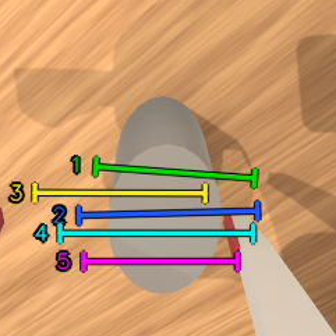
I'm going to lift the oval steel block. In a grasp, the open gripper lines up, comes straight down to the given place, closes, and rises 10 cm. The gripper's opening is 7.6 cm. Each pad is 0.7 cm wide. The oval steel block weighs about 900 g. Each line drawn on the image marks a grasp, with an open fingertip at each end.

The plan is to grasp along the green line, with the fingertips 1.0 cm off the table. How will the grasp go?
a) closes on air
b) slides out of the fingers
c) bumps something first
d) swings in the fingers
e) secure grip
e
